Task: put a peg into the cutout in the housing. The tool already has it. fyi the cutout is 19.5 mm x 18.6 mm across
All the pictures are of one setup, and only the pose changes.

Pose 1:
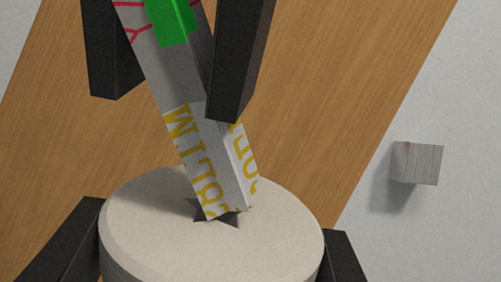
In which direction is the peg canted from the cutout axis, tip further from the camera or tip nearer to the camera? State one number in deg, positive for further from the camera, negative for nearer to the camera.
4.6
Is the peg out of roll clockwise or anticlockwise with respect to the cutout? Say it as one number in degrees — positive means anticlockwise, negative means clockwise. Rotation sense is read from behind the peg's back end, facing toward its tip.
-1.8
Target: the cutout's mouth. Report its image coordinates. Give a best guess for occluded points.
[217, 207]
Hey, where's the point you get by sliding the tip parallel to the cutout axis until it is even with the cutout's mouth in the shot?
[228, 210]
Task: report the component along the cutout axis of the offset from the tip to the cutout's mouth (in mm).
3.8

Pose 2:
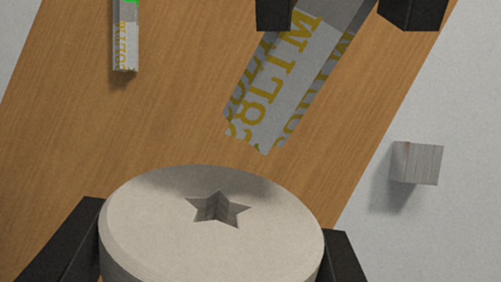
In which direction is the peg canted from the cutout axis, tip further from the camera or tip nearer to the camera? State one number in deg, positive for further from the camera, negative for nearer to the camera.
0.8
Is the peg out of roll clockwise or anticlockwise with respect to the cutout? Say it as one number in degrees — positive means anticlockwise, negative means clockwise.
-10.2
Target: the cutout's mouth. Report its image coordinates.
[217, 207]
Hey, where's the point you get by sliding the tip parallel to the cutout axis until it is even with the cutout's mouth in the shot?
[238, 205]
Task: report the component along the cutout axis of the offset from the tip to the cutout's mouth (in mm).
22.0

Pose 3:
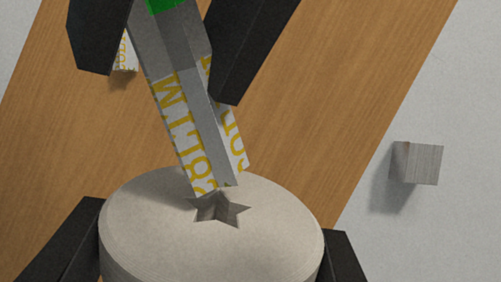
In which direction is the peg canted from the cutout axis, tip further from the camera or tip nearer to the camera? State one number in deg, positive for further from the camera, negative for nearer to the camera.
-2.5
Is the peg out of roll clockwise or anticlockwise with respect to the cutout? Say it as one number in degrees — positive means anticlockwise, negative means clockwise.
2.9
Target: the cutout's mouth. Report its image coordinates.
[217, 207]
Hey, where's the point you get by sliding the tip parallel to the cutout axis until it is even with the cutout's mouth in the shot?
[214, 202]
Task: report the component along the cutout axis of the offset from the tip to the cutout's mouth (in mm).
7.8

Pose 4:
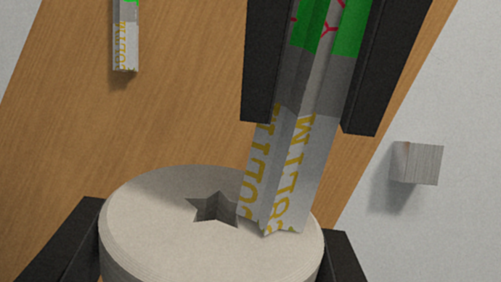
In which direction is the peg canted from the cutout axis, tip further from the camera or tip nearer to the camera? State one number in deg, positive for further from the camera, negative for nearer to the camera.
-2.6
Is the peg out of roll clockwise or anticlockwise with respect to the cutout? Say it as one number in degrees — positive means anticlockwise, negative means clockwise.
24.7
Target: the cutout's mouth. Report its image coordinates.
[217, 207]
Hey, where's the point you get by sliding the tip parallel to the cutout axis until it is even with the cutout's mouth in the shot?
[269, 220]
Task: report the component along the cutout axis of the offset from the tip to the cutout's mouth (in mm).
0.8

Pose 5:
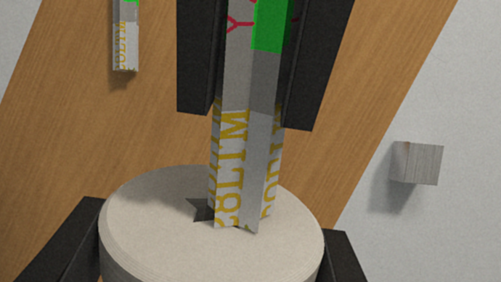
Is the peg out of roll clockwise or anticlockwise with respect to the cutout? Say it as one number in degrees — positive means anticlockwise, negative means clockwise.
-4.4
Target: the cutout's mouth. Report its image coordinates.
[217, 207]
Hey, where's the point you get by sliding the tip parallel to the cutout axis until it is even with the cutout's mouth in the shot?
[238, 216]
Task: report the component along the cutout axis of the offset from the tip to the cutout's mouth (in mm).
0.7

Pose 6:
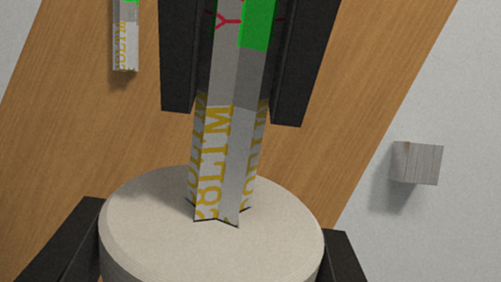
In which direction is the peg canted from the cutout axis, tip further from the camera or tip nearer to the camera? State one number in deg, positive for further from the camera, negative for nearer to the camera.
0.0
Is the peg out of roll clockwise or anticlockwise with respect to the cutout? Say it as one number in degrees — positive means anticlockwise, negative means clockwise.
0.0
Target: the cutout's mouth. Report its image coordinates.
[217, 207]
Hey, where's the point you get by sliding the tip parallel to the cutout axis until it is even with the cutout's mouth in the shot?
[217, 207]
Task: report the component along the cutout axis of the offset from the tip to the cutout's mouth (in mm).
0.1

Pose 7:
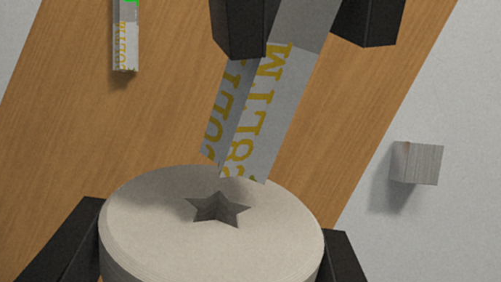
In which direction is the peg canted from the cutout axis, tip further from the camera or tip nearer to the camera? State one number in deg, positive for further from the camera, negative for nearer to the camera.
0.3
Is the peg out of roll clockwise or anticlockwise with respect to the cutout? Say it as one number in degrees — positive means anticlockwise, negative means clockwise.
13.7
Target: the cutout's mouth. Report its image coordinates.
[217, 207]
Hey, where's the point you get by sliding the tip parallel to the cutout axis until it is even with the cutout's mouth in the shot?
[227, 219]
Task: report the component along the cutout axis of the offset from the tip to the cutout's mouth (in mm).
16.8

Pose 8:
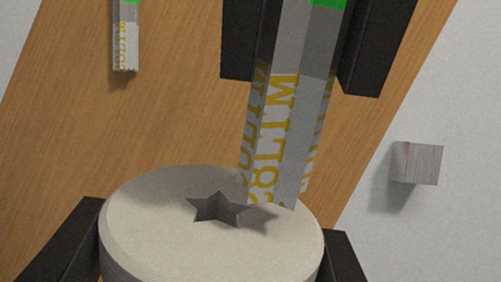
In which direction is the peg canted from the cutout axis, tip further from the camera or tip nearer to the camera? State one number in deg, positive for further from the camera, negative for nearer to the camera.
0.0
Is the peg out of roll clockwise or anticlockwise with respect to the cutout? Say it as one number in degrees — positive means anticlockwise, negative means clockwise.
-2.4
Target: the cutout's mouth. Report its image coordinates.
[217, 207]
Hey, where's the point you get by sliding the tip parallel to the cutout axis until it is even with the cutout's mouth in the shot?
[263, 225]
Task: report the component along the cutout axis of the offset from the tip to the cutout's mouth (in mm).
10.6
